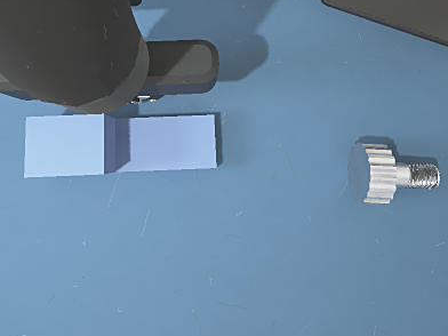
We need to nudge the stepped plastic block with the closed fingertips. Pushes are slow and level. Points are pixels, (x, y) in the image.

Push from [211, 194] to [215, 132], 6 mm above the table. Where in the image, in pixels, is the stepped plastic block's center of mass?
[104, 145]

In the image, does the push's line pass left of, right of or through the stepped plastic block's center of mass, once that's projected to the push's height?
Right of it

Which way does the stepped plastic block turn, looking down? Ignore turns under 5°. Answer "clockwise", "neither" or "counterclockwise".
counterclockwise
